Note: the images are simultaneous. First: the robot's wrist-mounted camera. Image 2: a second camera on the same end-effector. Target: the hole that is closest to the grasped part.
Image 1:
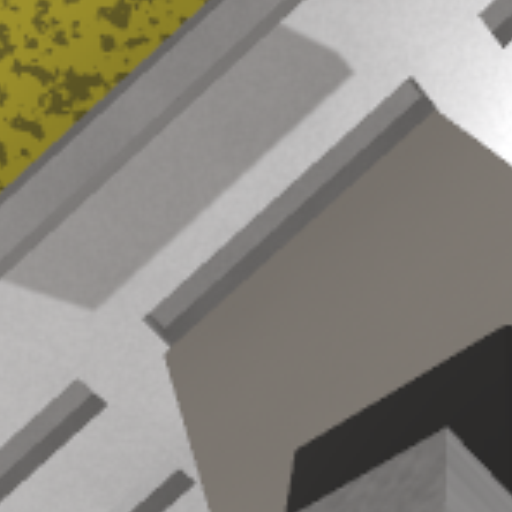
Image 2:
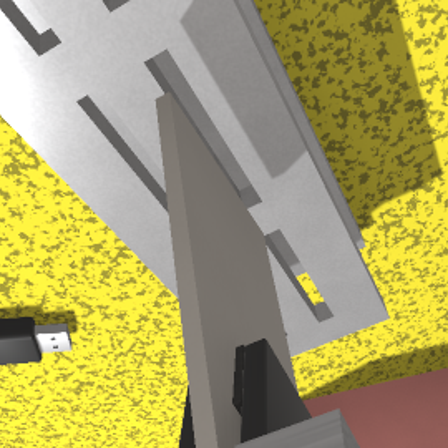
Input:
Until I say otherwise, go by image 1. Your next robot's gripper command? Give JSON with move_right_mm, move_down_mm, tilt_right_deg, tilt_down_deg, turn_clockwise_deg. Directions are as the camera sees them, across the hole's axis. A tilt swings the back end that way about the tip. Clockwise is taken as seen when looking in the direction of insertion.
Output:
{"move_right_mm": 0.1, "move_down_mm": -0.2, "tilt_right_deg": 0, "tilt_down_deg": 0, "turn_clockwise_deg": 0}
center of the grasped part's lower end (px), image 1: (306, 241)
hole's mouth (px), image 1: (289, 213)
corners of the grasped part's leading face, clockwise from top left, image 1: (163, 353), (435, 108), (451, 128), (181, 370)
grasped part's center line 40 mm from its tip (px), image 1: (392, 368)
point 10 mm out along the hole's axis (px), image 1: (305, 236)
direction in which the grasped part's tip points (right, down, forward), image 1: [-0.29, -0.42, 0.86]
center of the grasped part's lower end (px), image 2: (216, 174)
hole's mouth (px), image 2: (210, 140)
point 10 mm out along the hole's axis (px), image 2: (215, 170)
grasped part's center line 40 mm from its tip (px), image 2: (242, 320)
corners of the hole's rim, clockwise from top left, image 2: (143, 62), (167, 48), (262, 201), (243, 210)
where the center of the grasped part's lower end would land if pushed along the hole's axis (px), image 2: (209, 139)
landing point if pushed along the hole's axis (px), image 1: (288, 215)
